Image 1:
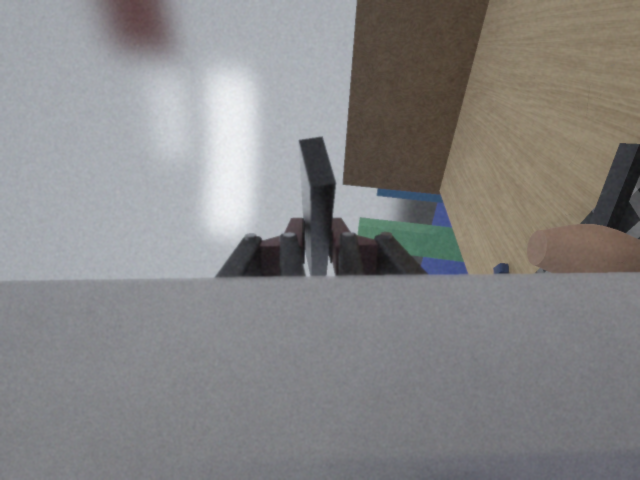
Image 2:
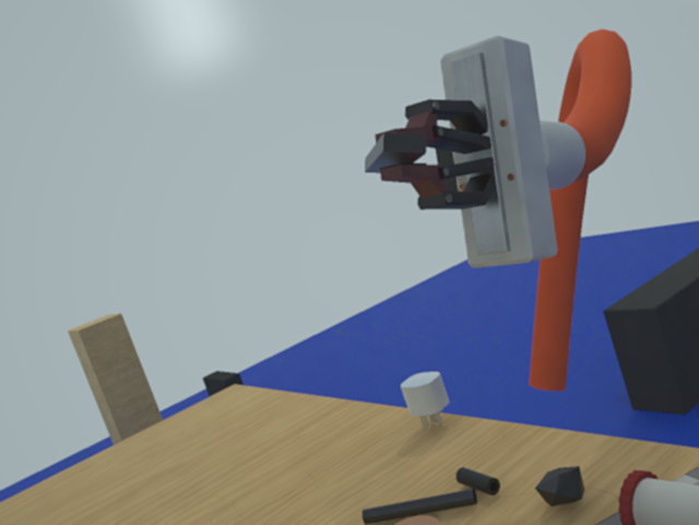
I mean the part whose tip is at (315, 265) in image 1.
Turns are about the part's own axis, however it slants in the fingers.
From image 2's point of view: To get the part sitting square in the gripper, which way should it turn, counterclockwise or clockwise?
Counterclockwise
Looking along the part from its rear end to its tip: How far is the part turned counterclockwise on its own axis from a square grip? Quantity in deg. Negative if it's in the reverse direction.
11
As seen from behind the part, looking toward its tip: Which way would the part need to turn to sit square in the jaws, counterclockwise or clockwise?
Clockwise
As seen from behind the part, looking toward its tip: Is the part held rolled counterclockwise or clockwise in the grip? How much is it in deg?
Counterclockwise, 11°
